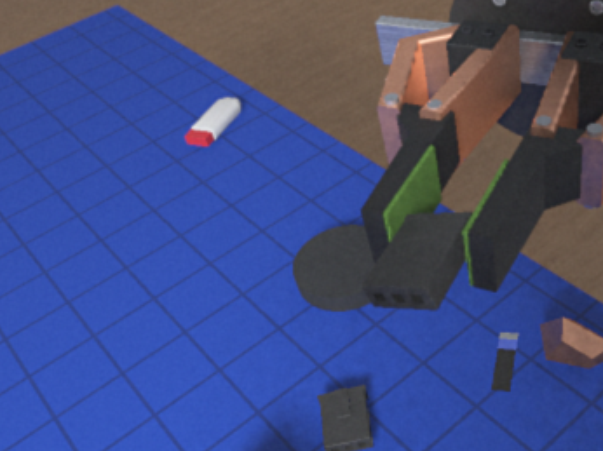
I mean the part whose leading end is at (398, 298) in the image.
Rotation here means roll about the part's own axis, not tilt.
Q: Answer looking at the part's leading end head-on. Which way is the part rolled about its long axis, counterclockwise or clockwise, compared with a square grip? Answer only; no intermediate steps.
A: counterclockwise
